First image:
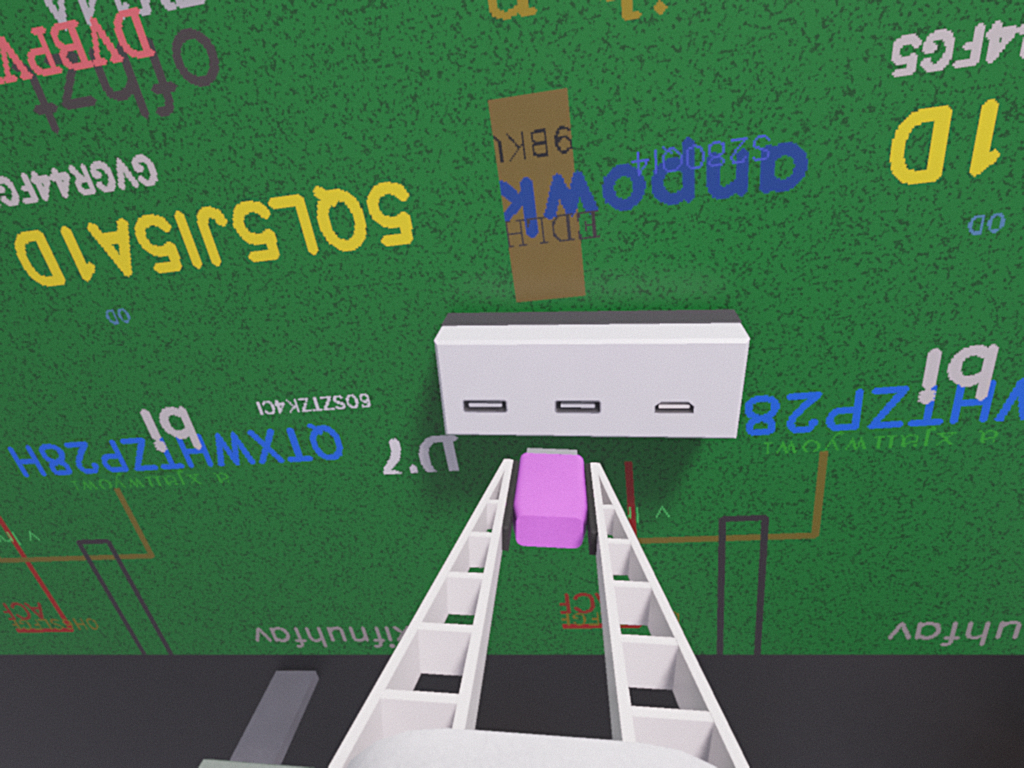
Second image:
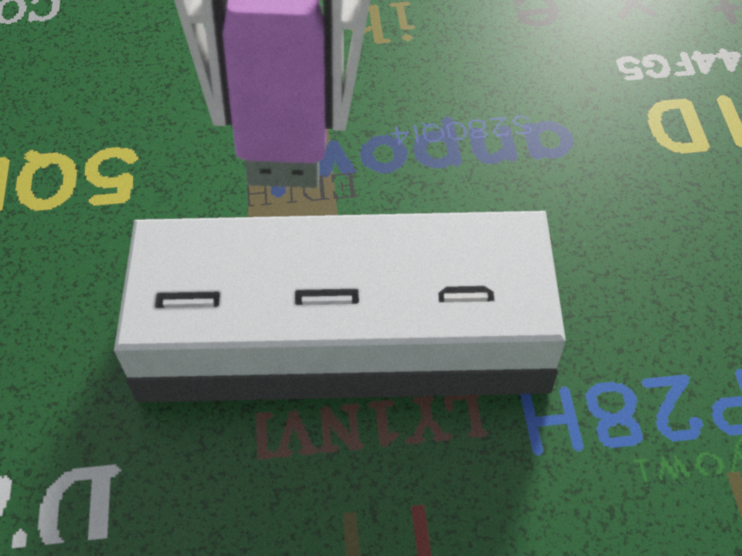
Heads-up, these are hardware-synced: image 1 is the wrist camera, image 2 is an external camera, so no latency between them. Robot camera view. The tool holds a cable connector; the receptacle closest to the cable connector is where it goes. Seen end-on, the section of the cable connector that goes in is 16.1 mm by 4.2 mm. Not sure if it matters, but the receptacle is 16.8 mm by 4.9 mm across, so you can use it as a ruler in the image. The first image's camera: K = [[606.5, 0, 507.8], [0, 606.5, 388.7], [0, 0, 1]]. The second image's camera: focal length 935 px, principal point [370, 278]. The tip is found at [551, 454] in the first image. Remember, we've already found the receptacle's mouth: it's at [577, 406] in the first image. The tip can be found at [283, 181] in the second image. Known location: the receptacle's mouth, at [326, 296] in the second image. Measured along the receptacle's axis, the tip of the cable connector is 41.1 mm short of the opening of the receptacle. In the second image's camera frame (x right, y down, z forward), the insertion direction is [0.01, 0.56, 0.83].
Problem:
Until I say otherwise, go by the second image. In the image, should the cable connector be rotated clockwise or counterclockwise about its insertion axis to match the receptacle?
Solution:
counterclockwise
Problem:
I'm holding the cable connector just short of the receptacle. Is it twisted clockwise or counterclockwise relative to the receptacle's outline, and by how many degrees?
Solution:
Clockwise, 2.7 degrees.
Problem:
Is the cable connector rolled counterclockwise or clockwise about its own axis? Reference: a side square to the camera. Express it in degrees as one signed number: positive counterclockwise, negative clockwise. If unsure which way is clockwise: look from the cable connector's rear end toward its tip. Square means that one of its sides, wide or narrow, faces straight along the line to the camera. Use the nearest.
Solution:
-7.4
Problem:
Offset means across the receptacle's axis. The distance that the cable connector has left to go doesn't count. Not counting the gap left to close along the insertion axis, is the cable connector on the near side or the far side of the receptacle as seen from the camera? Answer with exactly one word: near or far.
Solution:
far
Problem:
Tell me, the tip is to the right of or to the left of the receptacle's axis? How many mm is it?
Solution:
left, 7.1 mm
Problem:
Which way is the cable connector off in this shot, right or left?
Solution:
It's off to the left.
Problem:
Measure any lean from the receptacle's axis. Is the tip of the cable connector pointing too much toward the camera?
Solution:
Yes
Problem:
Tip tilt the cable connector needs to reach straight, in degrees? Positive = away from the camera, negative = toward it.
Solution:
+8.2°
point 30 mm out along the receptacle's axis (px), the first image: [576, 449]
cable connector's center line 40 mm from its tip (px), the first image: [549, 519]
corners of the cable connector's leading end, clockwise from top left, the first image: [527, 447], [577, 449], [576, 461], [526, 459]
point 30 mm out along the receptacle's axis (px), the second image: [320, 227]
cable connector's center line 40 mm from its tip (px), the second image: [274, 27]
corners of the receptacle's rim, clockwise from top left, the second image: [294, 289], [359, 288], [359, 304], [294, 305]
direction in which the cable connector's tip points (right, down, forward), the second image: [-0.03, 0.67, 0.74]
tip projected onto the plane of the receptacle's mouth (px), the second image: [297, 281]
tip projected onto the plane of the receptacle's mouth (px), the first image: [557, 395]
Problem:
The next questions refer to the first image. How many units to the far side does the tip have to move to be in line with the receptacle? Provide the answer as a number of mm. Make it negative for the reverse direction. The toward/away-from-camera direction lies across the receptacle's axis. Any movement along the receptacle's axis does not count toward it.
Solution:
+4.5
